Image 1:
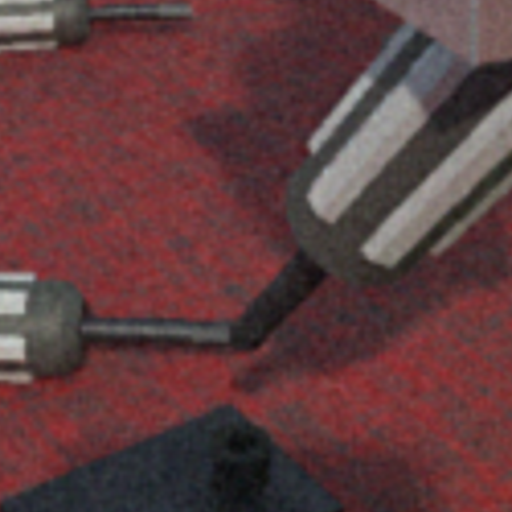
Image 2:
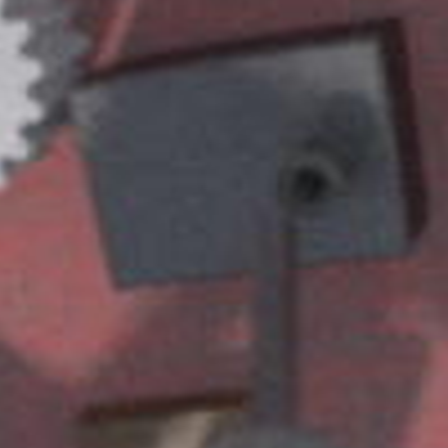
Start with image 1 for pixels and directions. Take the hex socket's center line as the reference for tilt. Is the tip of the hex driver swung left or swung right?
It's swung left.
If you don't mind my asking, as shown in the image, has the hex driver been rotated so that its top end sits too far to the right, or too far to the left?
Its top end sits 24° too far to the right.
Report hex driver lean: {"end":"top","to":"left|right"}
{"end":"top","to":"right"}
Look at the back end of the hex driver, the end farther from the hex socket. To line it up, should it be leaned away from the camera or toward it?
Away
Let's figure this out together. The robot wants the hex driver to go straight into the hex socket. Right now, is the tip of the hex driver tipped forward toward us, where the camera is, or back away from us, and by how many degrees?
Back away from us, 26 degrees.
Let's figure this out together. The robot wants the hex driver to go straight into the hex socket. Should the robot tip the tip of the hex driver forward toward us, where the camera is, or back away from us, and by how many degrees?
Forward toward us, 26 degrees.
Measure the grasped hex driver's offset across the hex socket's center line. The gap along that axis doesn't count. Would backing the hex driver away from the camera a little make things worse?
Yes
